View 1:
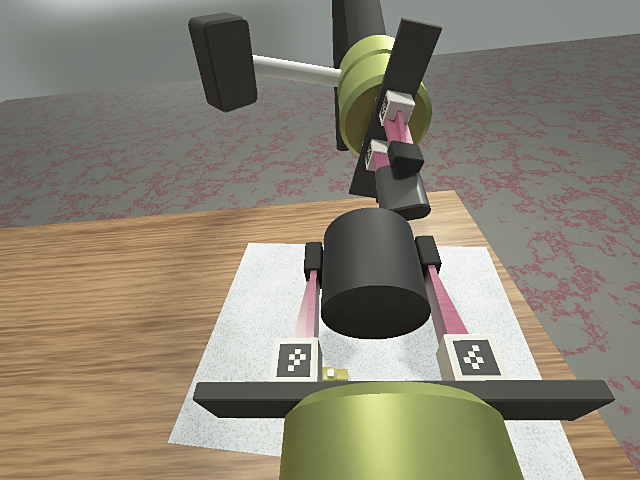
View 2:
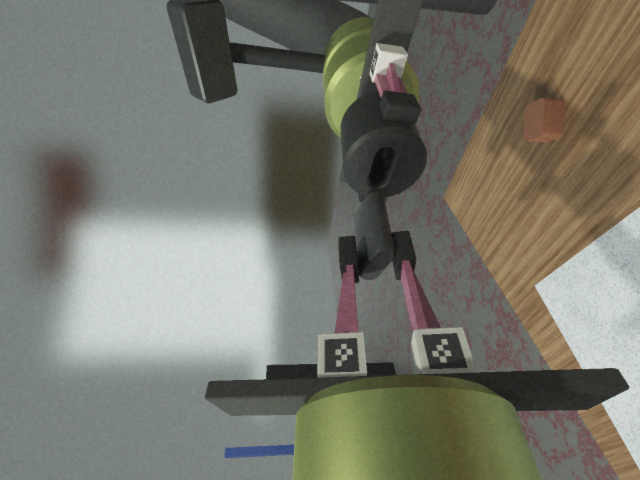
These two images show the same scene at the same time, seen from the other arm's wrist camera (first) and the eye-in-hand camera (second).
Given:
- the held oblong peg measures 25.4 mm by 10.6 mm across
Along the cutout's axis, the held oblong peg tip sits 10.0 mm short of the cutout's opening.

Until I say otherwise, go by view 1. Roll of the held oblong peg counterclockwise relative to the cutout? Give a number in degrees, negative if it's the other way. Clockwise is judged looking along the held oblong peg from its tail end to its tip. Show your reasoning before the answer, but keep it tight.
Across its tip, its midline runs from (382, 219) to (429, 210)
Matched to the cutout, that would run from (382, 216) to (428, 214)
So it's rolled about 11° clockwise
Final answer: -11
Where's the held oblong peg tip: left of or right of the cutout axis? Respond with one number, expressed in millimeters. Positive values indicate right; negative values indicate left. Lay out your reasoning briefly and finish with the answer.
Tip at (405, 215), cutout at (368, 235)
Gap along the axis ≈ 10.0 mm
Pushed straight in, it lands at (408, 228)
Its miss has a component of 41.0 px right
Scale that way ≈ 2.05 px/mm
Offset = 41.0 / 2.05 = 20.0 mm
Final answer: 20.0
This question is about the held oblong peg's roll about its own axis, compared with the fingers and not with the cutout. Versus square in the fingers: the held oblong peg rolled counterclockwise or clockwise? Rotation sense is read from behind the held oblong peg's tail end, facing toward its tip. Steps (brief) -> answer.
Across its tip, its midline runs from (382, 219) to (429, 210)
Square in the fingers, that would run from (383, 211) to (427, 218)
So it's rolled about 27° clockwise
Final answer: Clockwise
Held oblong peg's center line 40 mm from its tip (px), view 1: (395, 170)
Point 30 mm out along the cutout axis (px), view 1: (364, 198)
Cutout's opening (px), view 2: (381, 169)
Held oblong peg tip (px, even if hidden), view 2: (368, 208)
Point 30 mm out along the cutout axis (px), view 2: (389, 205)
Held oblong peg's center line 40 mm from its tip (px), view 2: (376, 265)
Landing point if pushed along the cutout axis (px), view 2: (366, 196)
